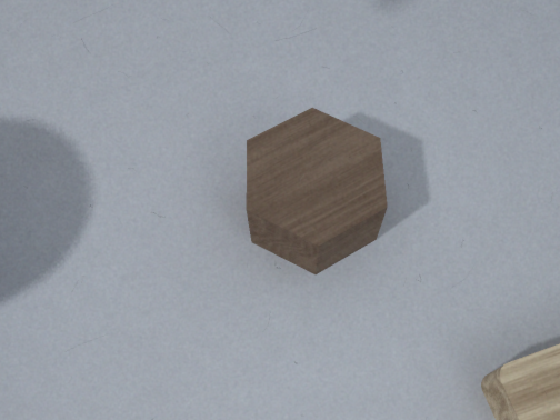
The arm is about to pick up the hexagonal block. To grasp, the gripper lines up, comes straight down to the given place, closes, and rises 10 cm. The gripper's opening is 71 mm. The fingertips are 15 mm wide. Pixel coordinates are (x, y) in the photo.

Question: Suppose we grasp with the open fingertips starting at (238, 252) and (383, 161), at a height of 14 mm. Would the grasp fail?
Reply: No.
